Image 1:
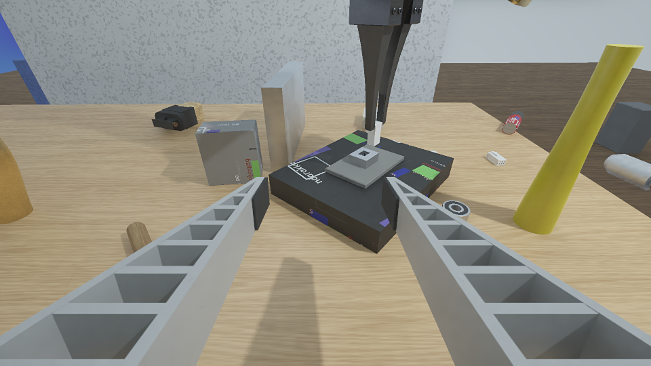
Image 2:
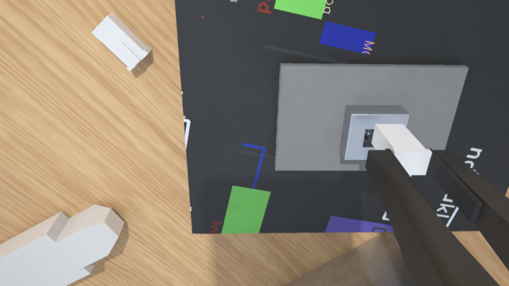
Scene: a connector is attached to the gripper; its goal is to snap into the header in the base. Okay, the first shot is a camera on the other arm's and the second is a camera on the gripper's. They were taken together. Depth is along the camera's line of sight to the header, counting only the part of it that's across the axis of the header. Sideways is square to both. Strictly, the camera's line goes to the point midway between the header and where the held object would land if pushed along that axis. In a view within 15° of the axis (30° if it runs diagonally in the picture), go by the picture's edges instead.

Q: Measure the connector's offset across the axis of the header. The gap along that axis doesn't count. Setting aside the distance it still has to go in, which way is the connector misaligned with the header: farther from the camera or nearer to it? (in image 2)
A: Nearer

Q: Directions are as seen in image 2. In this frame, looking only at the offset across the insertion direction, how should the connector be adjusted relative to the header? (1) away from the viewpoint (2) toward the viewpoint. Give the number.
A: 1

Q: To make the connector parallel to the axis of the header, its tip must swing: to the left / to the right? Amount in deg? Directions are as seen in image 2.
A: 0.0°

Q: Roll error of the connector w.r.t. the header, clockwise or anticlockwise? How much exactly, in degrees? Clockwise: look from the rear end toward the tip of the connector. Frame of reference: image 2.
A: 1.0° clockwise
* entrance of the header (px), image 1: [364, 153]
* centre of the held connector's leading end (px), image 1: [373, 143]
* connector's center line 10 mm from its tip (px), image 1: [374, 133]
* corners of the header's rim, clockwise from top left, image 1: [357, 153], [363, 150], [370, 152], [364, 156]
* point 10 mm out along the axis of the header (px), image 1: [364, 143]
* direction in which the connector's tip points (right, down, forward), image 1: [0.00, 0.84, 0.54]
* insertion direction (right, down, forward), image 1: [0.00, 0.84, 0.54]
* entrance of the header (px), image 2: [376, 138]
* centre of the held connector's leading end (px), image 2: [386, 133]
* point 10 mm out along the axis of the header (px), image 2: [385, 150]
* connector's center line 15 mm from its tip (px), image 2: [403, 154]
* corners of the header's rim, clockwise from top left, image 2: [365, 129], [391, 129], [387, 147], [362, 147]
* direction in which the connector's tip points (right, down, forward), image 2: [-0.04, -0.47, 0.88]
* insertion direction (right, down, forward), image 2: [-0.04, -0.47, 0.88]
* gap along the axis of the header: 11.9 mm
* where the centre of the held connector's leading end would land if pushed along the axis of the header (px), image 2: [376, 119]
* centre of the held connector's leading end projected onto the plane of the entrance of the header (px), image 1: [372, 155]
